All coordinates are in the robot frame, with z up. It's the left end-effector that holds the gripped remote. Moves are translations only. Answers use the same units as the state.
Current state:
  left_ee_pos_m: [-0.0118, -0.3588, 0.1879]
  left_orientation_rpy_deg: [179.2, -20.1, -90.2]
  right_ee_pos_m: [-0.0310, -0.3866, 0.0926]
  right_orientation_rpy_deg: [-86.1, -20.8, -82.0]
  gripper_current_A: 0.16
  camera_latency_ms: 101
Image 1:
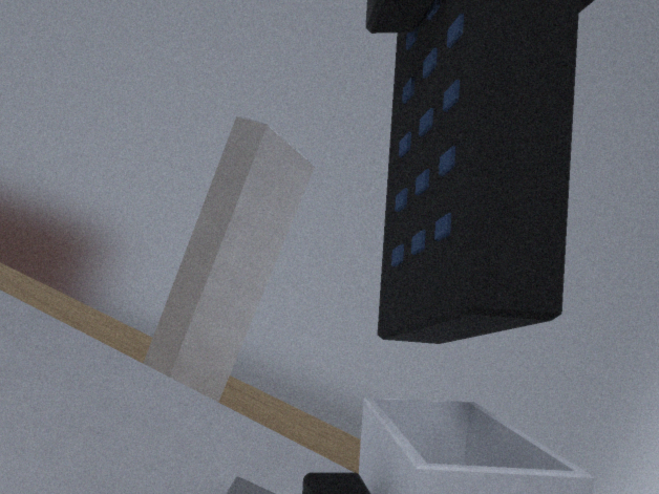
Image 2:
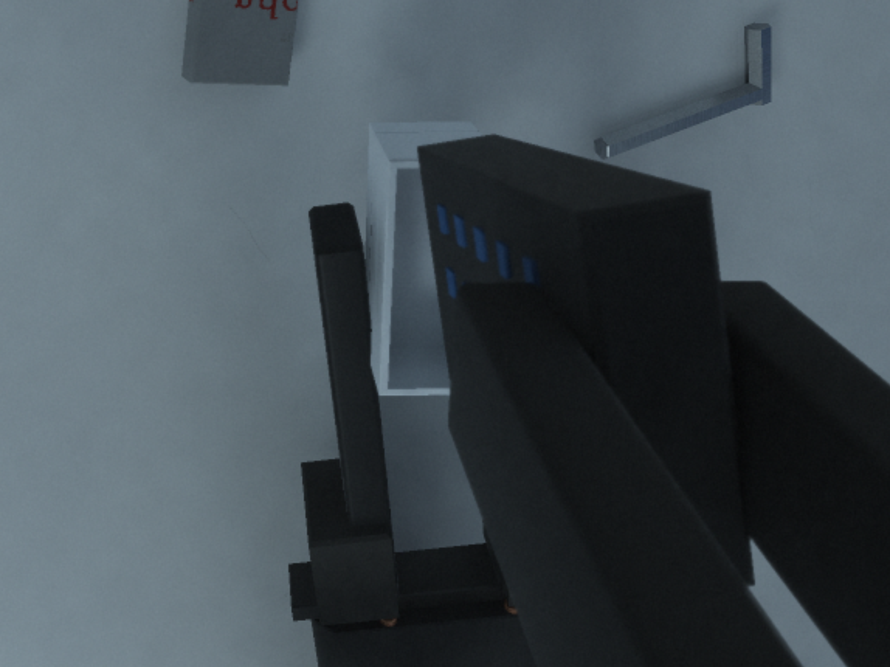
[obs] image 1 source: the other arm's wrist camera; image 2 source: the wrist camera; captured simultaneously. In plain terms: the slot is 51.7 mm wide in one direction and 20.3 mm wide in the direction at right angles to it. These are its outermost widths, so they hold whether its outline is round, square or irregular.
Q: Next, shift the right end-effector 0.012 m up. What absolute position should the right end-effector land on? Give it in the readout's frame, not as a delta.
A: [-0.0310, -0.3866, 0.1046]
